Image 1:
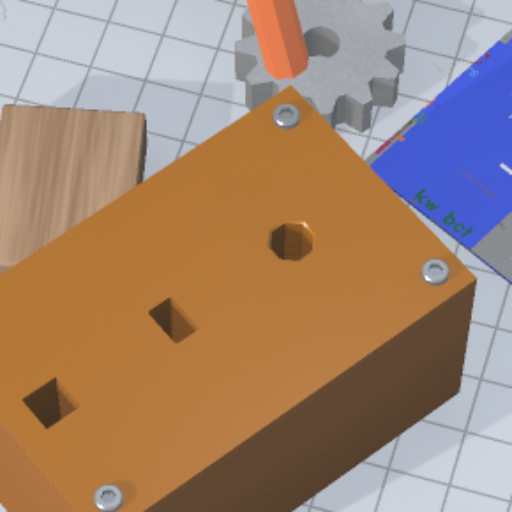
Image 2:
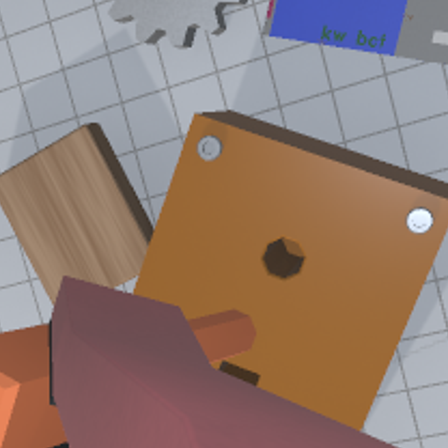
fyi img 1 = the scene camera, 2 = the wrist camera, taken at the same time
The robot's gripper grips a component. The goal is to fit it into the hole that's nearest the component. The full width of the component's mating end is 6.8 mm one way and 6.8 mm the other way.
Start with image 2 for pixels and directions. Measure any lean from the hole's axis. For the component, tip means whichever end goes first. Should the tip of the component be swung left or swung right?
It should be swung left.
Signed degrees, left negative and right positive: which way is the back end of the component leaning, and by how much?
-16.7°
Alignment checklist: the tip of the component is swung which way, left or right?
right
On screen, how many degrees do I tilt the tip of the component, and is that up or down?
2.7°, up
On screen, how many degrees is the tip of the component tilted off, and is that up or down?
2.7°, down
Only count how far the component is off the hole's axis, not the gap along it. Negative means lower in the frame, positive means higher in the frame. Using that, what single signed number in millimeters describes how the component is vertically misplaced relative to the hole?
-3.4 mm
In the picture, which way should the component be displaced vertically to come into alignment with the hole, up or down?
Up
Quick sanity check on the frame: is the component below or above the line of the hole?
Below
